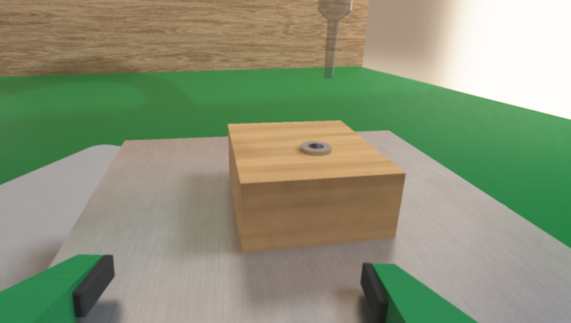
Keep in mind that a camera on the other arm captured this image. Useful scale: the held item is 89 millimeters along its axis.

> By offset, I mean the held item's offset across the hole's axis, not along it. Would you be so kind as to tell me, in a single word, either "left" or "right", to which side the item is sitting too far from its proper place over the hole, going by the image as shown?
right
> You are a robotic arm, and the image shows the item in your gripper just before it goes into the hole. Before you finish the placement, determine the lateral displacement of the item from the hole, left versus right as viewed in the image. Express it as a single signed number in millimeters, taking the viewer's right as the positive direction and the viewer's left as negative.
+2.7 mm
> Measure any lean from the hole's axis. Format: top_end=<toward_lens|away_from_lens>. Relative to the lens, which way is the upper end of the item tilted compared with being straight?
top_end=away_from_lens
